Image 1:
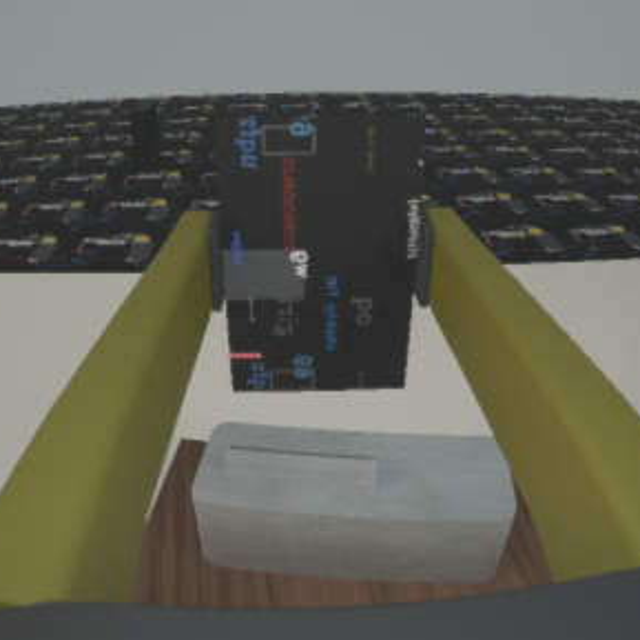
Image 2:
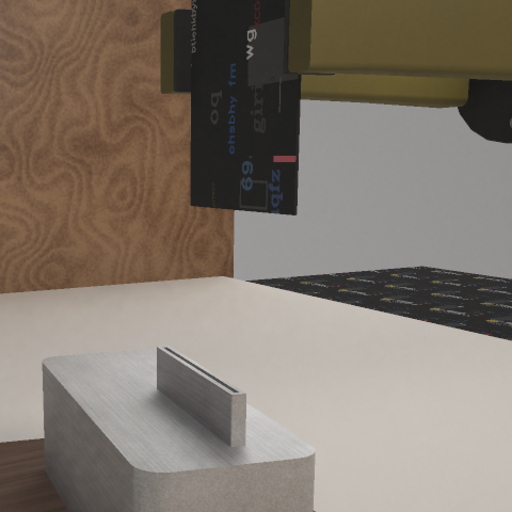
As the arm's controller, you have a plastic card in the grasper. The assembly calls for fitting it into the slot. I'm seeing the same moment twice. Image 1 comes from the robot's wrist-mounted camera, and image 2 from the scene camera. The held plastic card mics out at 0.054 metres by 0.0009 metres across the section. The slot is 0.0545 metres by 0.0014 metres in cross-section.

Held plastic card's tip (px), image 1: (319, 390)
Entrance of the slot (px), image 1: (300, 453)
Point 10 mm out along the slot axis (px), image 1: (300, 433)
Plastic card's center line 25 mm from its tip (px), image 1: (319, 323)
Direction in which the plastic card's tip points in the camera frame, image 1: [0.01, 0.92, 0.39]
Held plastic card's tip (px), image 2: (238, 210)
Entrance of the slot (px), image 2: (196, 367)
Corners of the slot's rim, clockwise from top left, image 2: (163, 347), (167, 347), (237, 391), (232, 391)
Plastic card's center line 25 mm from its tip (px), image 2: (239, 120)
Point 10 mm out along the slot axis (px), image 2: (197, 332)
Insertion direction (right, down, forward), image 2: [0.02, 0.98, 0.19]
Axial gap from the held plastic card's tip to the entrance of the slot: 43 mm
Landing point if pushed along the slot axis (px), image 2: (235, 357)
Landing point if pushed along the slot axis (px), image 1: (317, 484)
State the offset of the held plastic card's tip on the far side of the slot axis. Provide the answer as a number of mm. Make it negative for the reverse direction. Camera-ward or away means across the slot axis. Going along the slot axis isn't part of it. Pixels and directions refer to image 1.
-16
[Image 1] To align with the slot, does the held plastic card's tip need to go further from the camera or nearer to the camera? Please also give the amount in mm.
16 mm further
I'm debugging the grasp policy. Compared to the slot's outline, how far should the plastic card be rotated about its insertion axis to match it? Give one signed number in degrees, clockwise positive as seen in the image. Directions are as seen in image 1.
8°
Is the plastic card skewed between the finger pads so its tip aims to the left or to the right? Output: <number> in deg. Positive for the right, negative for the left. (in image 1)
0
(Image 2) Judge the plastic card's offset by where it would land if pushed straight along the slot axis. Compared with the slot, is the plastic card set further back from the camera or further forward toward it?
Further back
